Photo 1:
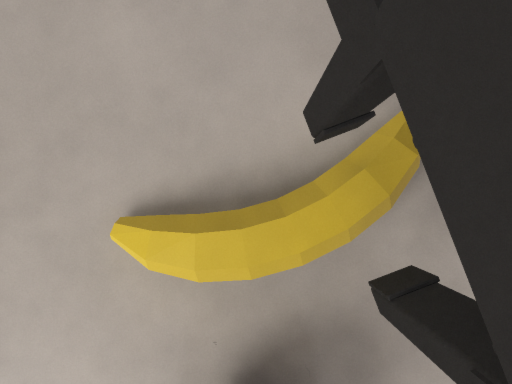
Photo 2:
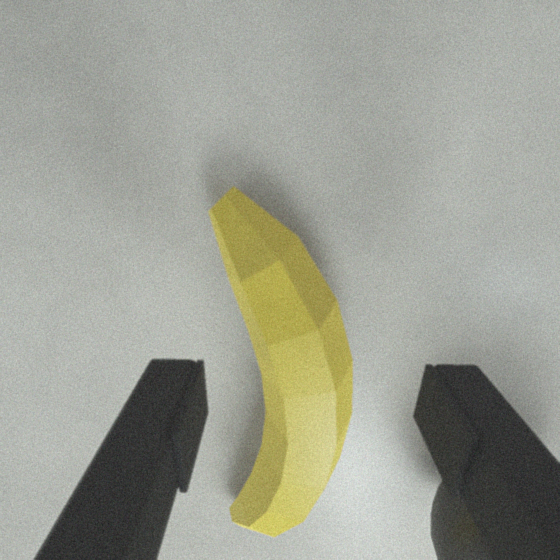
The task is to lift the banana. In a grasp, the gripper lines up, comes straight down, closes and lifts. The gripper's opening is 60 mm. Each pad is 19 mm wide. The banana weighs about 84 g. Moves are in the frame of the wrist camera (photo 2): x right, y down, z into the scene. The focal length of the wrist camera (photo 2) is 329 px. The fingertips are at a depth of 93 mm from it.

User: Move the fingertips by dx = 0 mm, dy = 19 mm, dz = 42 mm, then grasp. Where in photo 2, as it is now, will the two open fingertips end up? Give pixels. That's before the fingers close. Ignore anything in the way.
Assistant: [228, 399] and [373, 402]

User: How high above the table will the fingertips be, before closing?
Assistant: 5 mm

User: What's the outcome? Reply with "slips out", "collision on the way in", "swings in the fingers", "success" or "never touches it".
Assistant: success

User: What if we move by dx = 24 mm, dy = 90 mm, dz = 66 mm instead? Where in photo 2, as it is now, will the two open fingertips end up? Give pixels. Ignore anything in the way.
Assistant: [287, 527] and [410, 530]

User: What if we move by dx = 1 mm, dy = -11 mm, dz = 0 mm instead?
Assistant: [210, 348] and [421, 352]

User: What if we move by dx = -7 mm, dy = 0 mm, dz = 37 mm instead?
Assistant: [208, 355] and [359, 358]
